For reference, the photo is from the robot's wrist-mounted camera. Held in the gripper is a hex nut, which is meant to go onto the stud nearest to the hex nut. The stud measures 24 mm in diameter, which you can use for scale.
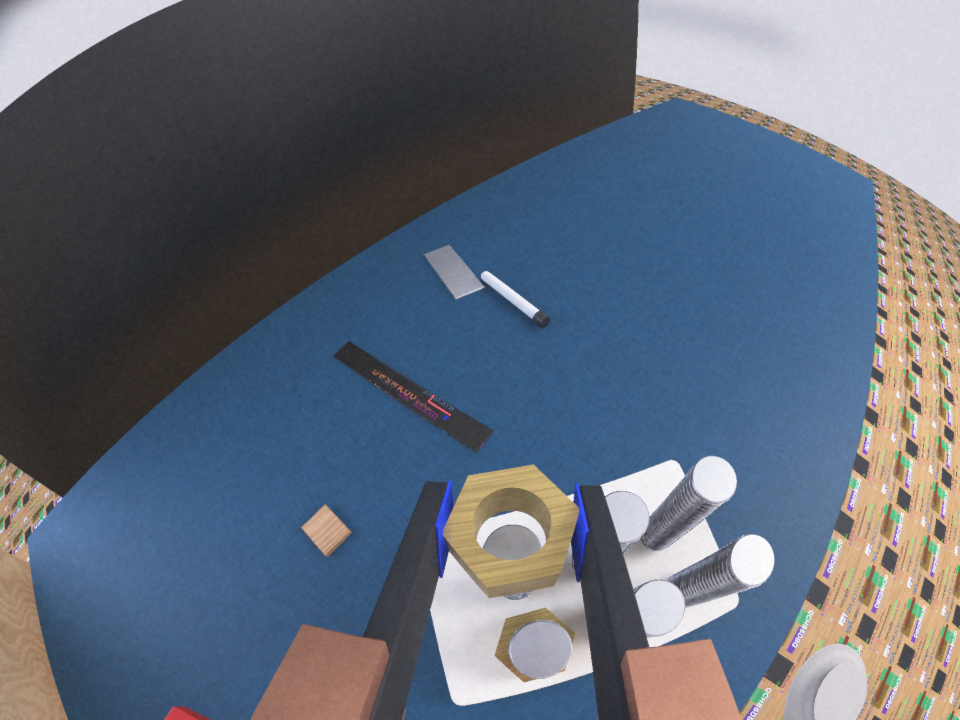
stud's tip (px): (512, 551)
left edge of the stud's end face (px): (484, 552)
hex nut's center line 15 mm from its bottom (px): (511, 528)
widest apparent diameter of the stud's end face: 56 px
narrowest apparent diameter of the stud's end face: 52 px
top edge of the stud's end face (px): (511, 525)
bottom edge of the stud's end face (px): (513, 578)
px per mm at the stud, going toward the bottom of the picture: 2.4
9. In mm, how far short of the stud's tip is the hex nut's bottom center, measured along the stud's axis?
Can't tell exactly when looking along the axis: probably 1 to 19 mm. A side view would help.
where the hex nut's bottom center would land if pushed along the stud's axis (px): (512, 550)
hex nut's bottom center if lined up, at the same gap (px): (511, 542)
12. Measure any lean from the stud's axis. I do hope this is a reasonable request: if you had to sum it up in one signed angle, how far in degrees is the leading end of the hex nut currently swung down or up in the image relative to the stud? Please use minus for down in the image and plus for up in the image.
-5°
